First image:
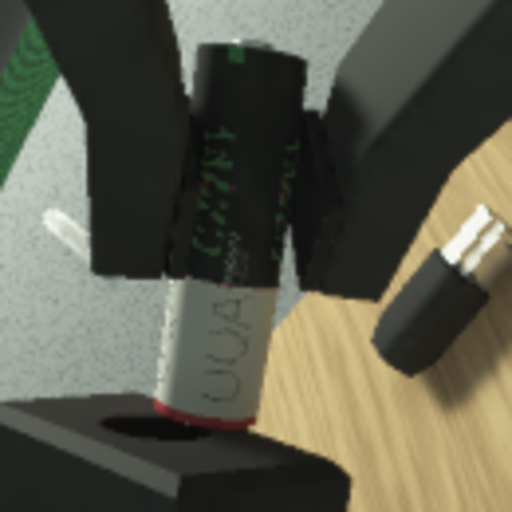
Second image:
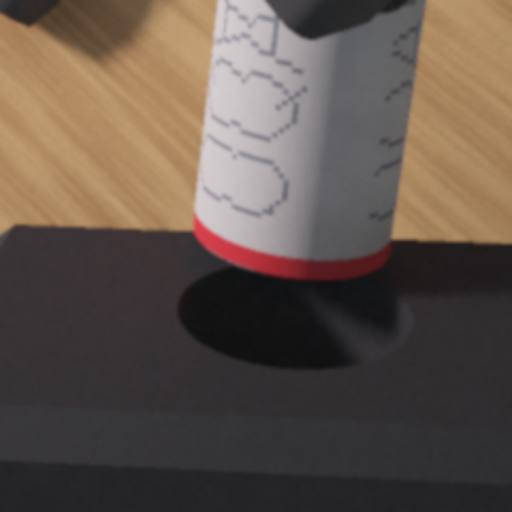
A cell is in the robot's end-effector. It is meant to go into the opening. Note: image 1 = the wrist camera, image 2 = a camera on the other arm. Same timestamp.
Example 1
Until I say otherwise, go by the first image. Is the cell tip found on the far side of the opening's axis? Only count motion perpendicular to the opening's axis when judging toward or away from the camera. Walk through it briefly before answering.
The first image: tip at [205, 415], opening at [156, 427]
The second image: tip at [290, 240], opening at [294, 309]
Let g be the gap along the axis, d the offset away from the first image's camera, and s the offset to the right in the first image
s ≈ 6.5 mm
In the first image it looks 2.3 mm out along the axis: 0.98 g + 0.21 d - 0.01 s = 2.3
In the second image it looks -0.5 mm across the axis (right is positive): -0.79 d + 0.61 s = -0.5
Solving: g = 1.2 mm, d = 5.7 mm
=> Yes

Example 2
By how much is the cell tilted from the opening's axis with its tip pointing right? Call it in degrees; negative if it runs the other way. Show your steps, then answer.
Tip at [205, 415]
50 mm back along its center line: [253, 50]
If it were straight, that would be at [231, 51]
The difference has a component of 21.3 px right
At about 7.84 px/mm, that's 21.3 / 7.84 = 2.7 mm
Its back end leans asin(2.7 / 50) = 3° that way, so its tip points left
=> -3

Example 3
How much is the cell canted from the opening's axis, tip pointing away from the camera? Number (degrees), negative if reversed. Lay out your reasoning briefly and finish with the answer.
If it were straight, the cell would be seen about 79° from end-on
It's seen about 75° from end-on
Its back end leans 79 - 75 = 4° towards the camera, so its tip points away from the camera
=> 4

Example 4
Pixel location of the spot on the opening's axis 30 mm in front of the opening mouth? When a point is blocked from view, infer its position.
[171, 201]

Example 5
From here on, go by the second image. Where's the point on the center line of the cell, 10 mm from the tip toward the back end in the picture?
[307, 108]

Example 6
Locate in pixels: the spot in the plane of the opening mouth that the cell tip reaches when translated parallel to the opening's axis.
[289, 255]

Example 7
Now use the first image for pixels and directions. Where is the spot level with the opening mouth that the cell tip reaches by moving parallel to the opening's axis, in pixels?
[205, 423]

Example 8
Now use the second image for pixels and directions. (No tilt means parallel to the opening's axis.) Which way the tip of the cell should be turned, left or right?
It should be turned to the right.
